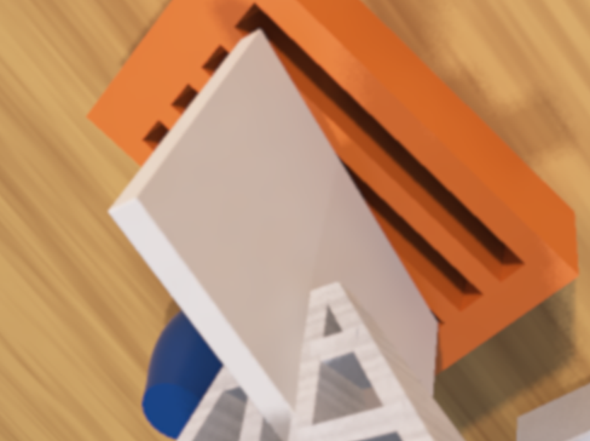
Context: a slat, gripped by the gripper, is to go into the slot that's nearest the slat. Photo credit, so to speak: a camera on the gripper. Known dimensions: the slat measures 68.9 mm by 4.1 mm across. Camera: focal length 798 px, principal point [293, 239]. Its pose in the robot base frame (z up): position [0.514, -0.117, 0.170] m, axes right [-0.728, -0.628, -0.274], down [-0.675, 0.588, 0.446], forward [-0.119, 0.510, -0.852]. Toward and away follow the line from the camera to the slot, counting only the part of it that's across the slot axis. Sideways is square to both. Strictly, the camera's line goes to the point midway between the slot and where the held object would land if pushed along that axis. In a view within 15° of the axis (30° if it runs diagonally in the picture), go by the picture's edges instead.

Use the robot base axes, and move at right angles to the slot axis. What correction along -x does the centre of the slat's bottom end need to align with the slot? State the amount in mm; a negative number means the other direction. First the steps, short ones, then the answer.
Move right ≈ -1.3 mm, along [-0.96, -0.28, 0.00]
Move to the far side ≈ 1.1 mm, along [-0.28, 0.96, 0.00]
x: -1.3 × -0.96 + 1.1 × -0.28 = 0.9 mm
Answer: -0.9

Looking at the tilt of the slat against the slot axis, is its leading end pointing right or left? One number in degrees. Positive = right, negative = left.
-6

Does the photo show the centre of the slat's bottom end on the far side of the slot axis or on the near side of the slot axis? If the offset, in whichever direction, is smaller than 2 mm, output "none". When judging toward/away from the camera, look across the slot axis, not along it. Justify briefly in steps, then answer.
Leading end at [347, 192], slot at [344, 182]
Gap along the axis ≈ 5.2 mm
Pushed straight in, it lands at [352, 181]
Its miss has a component of 5.1 px to the near side
Scale that way ≈ 4.61 px/mm
Offset = 5.1 / 4.61 = 1.1 mm
Answer: none

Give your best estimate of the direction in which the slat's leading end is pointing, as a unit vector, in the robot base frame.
[0.12, -0.01, -0.99]

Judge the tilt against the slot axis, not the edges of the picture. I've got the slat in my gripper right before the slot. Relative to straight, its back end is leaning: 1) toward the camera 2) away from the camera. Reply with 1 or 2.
2

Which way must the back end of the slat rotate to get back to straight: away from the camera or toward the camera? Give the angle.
Toward the camera, 2°

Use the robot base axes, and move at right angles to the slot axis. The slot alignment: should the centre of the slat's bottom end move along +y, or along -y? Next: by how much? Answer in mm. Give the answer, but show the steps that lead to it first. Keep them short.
Move right ≈ -1.3 mm, along [-0.96, -0.28, 0.00]
Move to the far side ≈ 1.1 mm, along [-0.28, 0.96, 0.00]
y: -1.3 × -0.28 + 1.1 × 0.96 = 1.4 mm
Answer: 1.4 mm +y

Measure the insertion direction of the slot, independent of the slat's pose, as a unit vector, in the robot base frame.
[0.00, 0.00, -1.00]

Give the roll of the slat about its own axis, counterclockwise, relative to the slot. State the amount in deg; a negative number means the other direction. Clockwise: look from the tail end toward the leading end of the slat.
-19
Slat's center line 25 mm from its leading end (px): [326, 264]
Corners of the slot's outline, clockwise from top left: [220, 43], [484, 294], [460, 312], [200, 67]
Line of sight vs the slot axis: 26°
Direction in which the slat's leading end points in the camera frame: [0.19, -0.52, 0.83]
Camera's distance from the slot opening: 15.7 cm
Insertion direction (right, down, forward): [0.27, -0.45, 0.85]
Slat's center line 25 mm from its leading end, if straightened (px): [313, 252]
